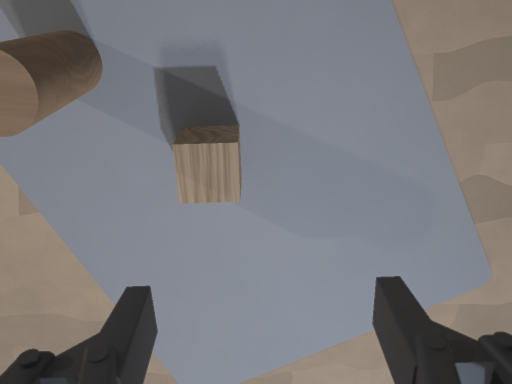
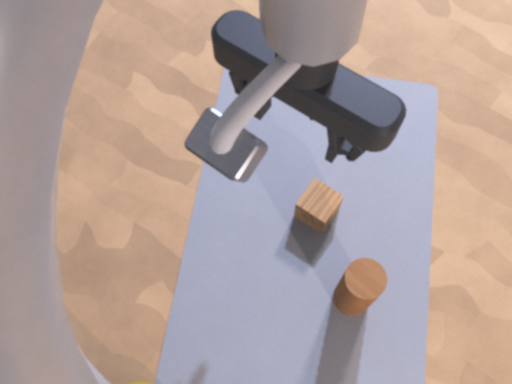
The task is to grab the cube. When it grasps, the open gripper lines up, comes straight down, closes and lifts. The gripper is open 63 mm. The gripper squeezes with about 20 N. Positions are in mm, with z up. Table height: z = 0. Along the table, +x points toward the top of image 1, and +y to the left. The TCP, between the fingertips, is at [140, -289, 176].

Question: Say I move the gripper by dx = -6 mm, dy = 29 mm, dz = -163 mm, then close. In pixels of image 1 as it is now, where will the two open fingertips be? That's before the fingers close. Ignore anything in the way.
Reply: [159, 150] and [260, 146]

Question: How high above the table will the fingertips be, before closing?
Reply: 14 mm

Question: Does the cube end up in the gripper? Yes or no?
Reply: Yes

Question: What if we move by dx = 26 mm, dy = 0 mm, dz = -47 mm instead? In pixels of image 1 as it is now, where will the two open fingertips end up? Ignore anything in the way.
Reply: [173, 168] and [348, 161]
